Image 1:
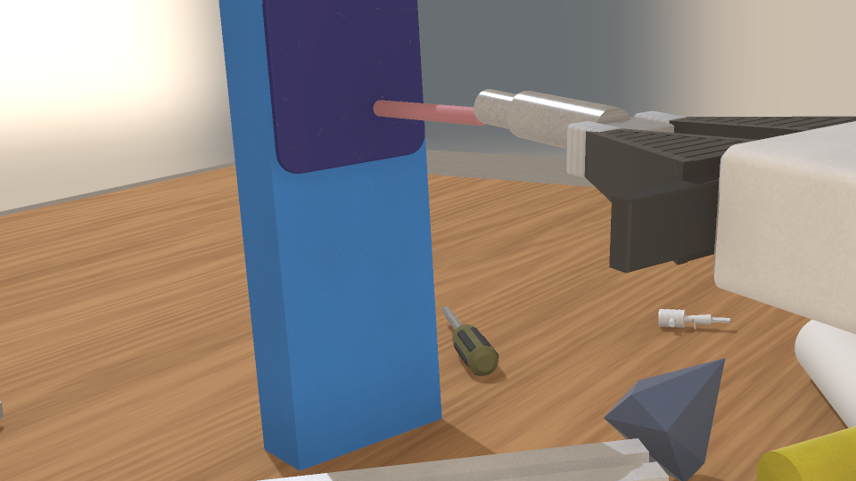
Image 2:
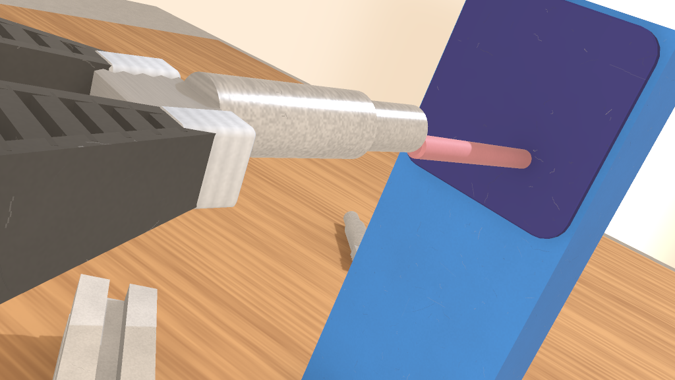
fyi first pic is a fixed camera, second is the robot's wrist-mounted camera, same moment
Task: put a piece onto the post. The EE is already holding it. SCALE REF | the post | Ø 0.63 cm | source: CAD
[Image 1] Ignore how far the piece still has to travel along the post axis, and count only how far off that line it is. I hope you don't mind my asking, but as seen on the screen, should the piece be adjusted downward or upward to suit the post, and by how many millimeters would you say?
Downward, 3.8 mm
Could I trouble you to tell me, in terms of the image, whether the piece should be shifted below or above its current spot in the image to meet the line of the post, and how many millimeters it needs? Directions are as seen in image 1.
Below, 3.8 mm
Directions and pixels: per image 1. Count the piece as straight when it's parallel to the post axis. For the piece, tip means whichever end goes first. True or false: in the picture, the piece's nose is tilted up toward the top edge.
True
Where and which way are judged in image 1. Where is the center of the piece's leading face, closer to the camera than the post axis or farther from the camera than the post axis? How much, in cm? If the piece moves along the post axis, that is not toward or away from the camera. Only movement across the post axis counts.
closer, 0.18 cm
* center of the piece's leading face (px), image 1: (487, 106)
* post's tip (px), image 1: (483, 117)
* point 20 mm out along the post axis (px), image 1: (523, 120)
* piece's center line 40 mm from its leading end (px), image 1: (565, 123)
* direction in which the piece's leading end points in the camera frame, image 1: [-0.57, -0.23, 0.79]
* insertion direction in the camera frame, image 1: [-0.62, -0.15, 0.77]
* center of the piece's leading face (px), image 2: (409, 128)
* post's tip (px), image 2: (414, 146)
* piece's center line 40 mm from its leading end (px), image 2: (284, 120)
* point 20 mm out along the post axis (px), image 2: (364, 140)
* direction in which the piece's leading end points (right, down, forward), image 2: [0.72, -0.02, 0.69]
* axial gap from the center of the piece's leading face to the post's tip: 0.33 cm
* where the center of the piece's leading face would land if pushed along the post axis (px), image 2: (417, 129)
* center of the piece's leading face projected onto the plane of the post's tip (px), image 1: (480, 105)
